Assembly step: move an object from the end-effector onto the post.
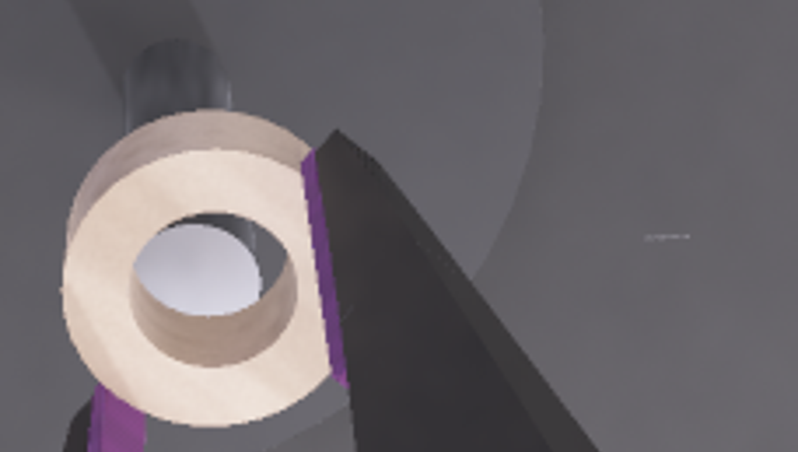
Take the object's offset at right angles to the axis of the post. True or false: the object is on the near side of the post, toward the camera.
True

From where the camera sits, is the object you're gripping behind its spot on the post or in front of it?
In front

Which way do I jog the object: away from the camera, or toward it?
away

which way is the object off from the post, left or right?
right

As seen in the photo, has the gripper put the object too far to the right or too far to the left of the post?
It has put it too far to the right.

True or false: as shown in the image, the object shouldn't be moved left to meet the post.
False
